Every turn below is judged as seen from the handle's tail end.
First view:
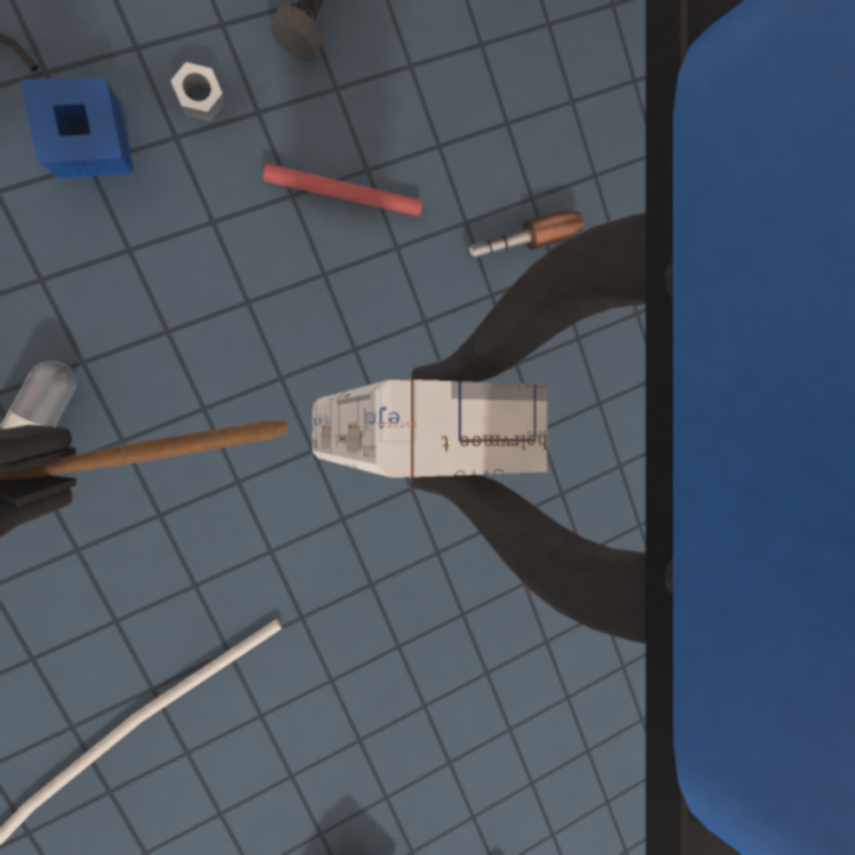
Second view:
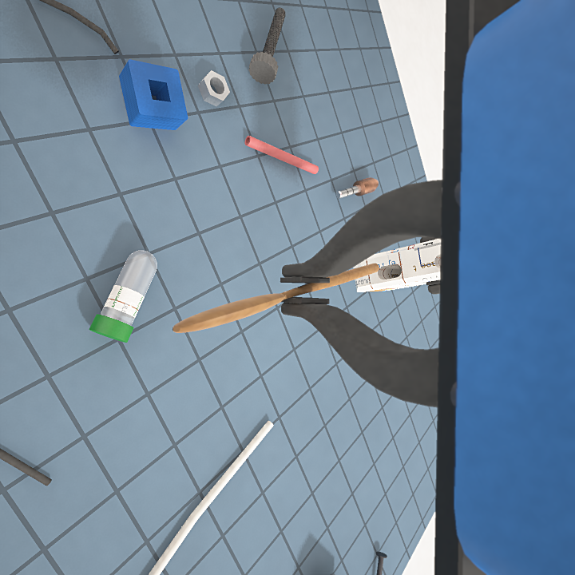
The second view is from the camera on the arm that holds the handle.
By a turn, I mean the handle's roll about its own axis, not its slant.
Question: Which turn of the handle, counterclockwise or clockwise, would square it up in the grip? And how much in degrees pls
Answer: 13° clockwise
